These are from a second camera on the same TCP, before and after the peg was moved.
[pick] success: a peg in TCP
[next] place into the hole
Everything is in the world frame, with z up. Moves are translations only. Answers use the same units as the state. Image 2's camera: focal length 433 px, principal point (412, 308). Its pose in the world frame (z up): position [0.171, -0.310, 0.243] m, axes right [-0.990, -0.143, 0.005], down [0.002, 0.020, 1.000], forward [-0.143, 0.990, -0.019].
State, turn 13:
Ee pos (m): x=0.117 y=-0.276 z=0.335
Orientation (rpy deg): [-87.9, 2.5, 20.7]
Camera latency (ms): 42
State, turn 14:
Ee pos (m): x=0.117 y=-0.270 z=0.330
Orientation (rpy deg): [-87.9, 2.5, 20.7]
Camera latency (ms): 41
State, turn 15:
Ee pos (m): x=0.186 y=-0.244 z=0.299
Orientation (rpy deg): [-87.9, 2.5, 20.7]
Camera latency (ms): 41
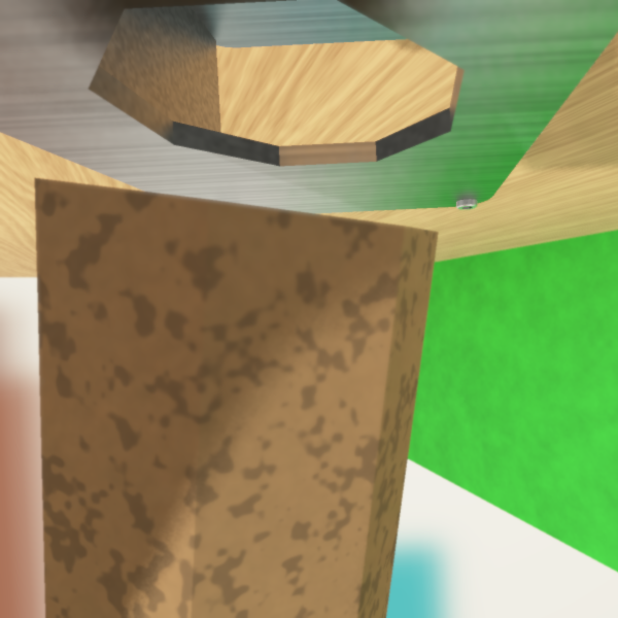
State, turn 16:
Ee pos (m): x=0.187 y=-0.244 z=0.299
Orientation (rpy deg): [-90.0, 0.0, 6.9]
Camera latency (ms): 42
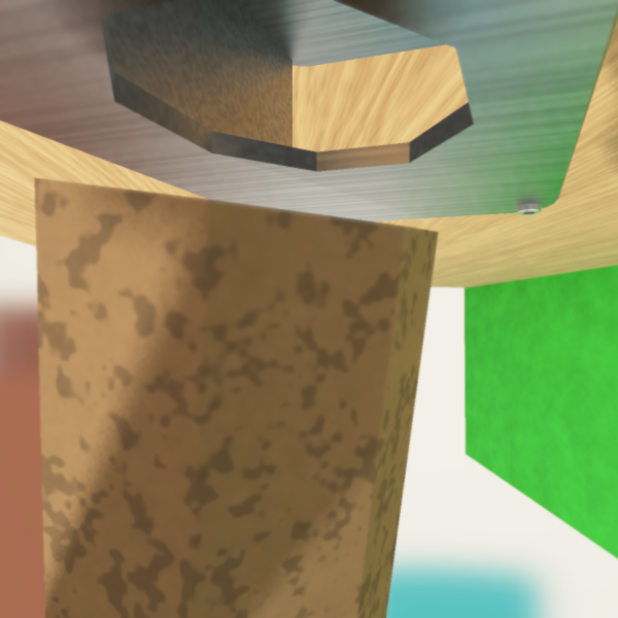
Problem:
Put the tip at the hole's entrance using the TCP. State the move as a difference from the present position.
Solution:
x=-0.004 y=0.001 z=-0.011
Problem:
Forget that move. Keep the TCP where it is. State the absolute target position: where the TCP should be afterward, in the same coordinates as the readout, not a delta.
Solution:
x=0.187 y=-0.244 z=0.299
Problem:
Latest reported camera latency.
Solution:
42 ms
